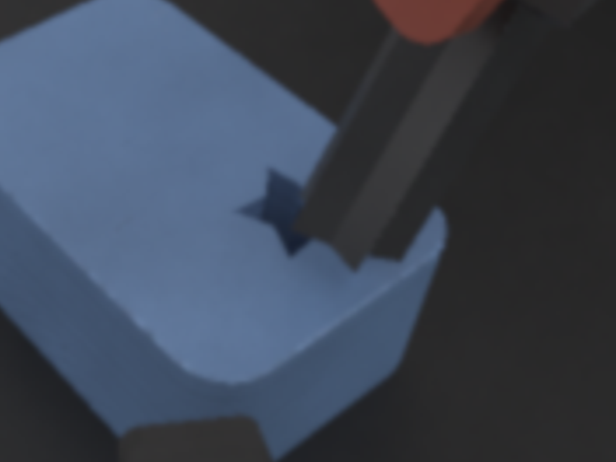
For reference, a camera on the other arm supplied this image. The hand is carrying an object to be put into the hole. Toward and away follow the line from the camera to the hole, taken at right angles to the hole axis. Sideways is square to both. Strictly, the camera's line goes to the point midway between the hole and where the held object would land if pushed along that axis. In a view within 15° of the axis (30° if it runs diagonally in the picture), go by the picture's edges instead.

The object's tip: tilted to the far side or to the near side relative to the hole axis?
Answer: Near side
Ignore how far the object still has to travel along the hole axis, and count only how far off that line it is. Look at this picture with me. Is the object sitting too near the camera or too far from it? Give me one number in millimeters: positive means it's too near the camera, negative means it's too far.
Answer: +8.1 mm
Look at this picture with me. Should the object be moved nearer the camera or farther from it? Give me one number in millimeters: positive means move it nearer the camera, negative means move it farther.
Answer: -8.1 mm
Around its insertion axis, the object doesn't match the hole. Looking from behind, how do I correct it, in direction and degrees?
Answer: Clockwise by 13°
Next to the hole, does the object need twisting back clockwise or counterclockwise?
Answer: clockwise
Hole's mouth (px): (298, 210)
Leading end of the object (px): (342, 234)
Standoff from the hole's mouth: 0.62 cm
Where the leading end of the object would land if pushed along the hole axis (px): (334, 261)
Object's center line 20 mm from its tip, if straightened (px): (371, 133)
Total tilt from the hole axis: 21°
